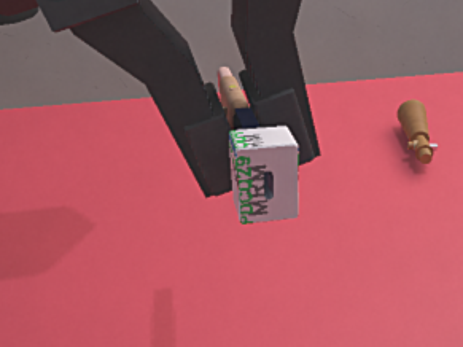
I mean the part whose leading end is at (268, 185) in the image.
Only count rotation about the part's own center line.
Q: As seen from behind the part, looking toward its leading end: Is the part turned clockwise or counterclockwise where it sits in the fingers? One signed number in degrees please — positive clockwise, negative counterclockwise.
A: -16

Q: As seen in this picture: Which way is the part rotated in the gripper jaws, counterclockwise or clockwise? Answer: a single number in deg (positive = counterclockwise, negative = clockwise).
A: -16

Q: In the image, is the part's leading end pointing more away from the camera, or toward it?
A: toward

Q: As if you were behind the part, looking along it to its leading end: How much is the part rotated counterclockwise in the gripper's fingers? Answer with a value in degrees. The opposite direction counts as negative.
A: +16
